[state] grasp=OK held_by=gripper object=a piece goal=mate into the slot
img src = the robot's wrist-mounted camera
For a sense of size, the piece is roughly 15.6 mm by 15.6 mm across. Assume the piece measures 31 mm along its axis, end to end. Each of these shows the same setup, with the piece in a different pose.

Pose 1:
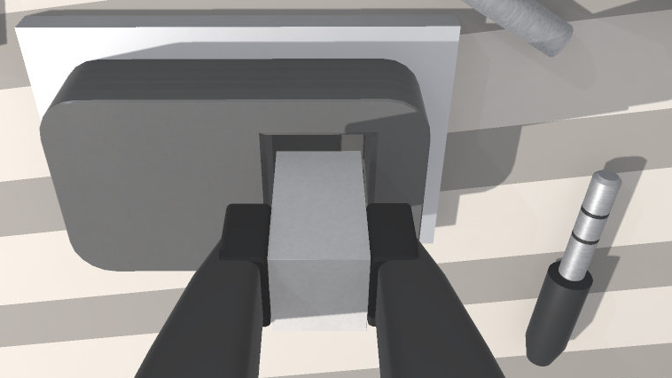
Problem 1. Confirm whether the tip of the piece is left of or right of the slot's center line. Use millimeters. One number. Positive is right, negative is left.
0
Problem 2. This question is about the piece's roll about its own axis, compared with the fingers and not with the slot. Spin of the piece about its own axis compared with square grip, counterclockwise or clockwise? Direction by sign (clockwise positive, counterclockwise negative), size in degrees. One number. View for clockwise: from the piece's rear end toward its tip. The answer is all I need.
0
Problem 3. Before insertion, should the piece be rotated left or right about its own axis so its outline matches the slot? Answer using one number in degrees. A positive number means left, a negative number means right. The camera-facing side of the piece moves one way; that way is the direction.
0

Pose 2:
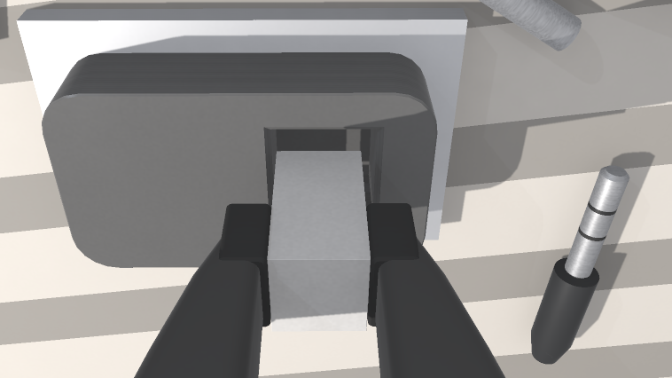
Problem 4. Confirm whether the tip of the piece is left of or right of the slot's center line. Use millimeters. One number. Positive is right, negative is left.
-1
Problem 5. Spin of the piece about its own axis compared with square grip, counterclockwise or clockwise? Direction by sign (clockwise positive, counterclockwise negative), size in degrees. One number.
0
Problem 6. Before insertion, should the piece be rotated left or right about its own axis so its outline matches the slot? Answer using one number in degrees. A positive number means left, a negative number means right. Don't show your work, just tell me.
0

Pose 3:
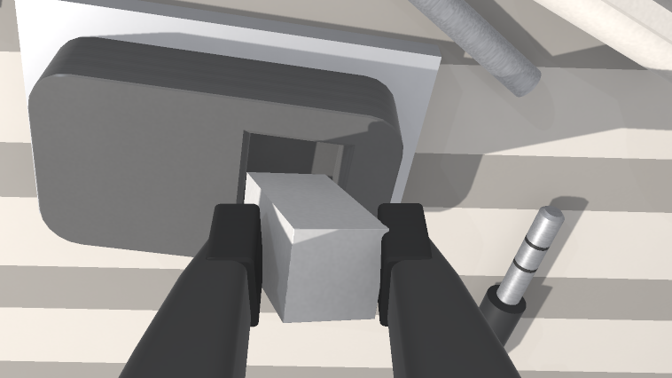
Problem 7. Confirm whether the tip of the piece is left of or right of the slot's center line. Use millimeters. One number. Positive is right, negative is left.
-2
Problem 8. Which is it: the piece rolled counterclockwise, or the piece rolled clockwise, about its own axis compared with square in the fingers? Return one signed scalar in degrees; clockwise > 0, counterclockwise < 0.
+7
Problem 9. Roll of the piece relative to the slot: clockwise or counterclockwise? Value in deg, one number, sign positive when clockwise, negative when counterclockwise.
+1

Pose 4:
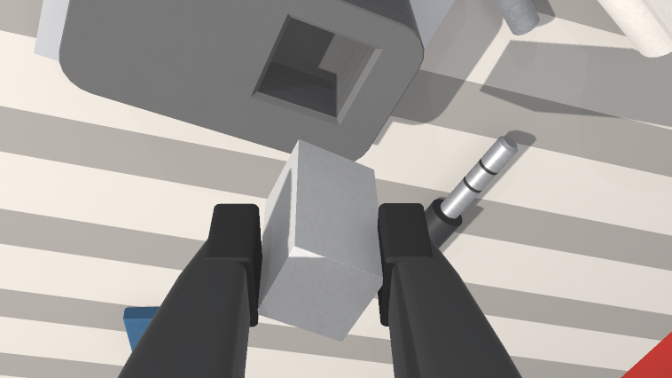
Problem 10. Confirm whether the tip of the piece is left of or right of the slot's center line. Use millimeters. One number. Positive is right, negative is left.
-1
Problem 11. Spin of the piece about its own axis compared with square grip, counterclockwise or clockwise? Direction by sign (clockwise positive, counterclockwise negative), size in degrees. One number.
+25
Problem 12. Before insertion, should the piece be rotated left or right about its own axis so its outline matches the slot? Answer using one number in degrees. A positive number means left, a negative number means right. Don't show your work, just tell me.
+1

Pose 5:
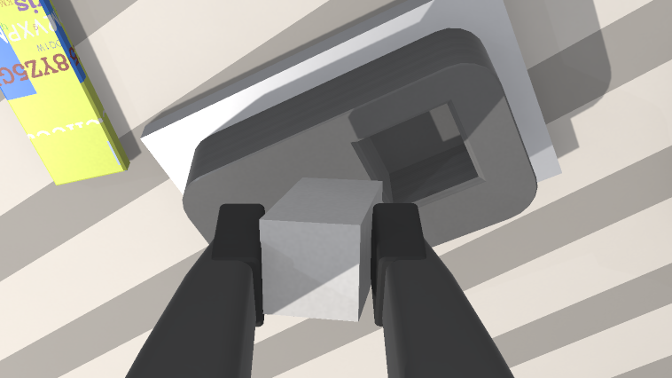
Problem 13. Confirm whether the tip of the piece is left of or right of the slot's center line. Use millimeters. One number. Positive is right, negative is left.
-17
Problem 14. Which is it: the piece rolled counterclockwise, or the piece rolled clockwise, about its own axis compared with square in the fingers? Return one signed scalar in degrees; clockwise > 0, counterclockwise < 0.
0
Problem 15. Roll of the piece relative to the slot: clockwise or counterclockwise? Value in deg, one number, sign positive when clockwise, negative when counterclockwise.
+25

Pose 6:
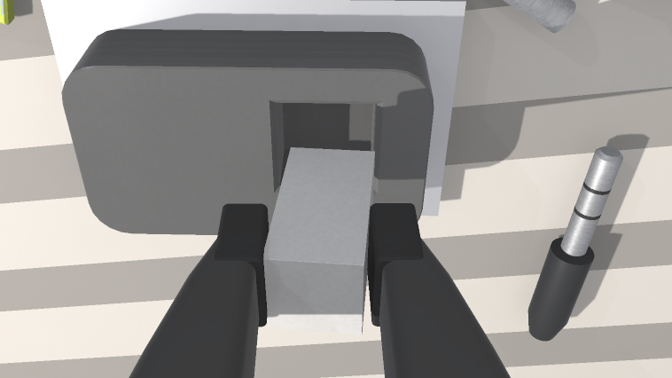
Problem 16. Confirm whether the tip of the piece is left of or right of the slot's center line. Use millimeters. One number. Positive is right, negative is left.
+2
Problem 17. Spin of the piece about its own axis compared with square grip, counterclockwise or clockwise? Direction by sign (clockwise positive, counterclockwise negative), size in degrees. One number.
-1
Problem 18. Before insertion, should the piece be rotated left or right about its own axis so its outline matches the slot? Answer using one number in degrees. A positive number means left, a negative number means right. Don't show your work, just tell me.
-1

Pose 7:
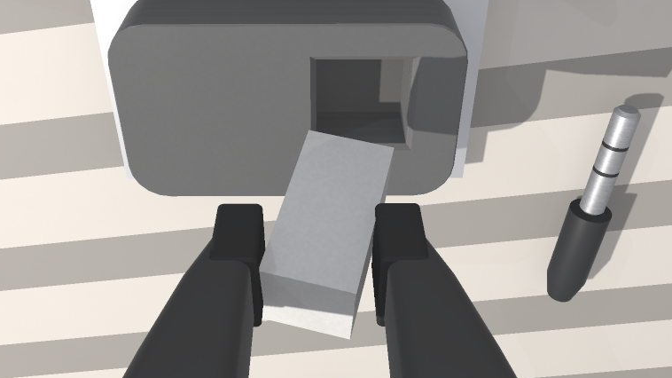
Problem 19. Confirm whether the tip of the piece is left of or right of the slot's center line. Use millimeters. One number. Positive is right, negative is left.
-4
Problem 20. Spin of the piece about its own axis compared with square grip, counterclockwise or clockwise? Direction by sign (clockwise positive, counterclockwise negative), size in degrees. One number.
+2
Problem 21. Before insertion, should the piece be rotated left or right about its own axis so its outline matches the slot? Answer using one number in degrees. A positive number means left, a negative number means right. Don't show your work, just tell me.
+4

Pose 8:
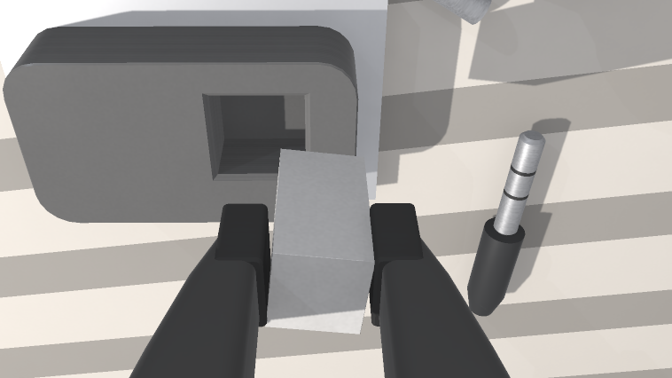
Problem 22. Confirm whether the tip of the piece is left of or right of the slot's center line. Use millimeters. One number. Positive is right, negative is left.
+12
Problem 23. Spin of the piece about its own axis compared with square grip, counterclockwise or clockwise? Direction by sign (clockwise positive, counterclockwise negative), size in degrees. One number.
+7
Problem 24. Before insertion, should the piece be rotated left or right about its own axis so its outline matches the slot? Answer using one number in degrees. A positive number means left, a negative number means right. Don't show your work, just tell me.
+7
